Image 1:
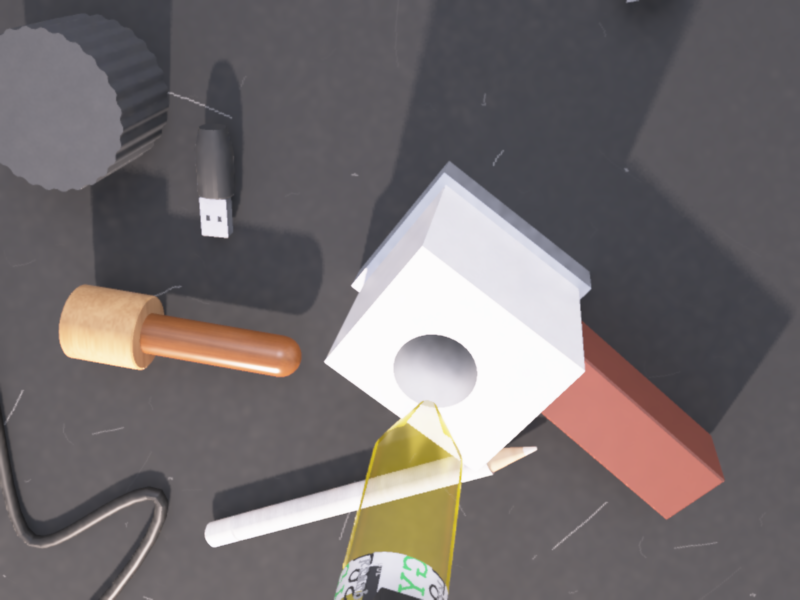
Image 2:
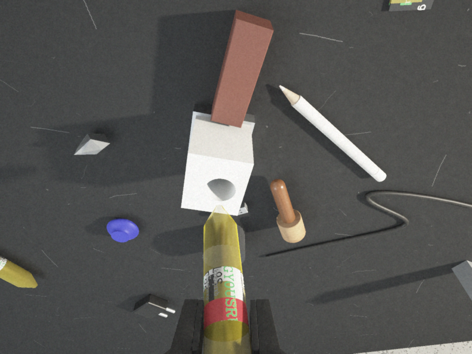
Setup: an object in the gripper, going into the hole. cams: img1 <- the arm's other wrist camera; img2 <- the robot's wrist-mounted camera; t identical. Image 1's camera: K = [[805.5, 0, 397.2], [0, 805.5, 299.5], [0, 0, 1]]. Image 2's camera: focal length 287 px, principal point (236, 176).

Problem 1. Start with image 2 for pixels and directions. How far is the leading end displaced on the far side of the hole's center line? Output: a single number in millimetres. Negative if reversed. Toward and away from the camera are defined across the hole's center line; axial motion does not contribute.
-0.4
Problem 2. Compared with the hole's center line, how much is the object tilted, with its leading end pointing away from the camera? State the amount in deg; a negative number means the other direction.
+3.7
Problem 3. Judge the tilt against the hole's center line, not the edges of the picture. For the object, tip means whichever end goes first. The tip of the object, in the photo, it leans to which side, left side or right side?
left
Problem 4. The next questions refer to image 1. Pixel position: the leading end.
(427, 408)
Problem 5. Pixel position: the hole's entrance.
(435, 371)
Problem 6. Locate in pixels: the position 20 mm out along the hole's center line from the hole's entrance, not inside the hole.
(423, 419)
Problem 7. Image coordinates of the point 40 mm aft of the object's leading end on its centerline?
(400, 550)
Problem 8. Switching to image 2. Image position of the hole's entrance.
(220, 190)
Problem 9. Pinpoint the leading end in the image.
(219, 207)
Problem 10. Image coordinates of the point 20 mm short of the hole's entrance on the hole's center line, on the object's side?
(218, 213)
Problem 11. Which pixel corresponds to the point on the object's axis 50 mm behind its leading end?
(223, 280)
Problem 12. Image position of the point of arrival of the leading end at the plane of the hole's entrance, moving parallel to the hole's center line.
(220, 189)
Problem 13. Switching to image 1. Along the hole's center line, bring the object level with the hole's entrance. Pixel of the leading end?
(436, 372)
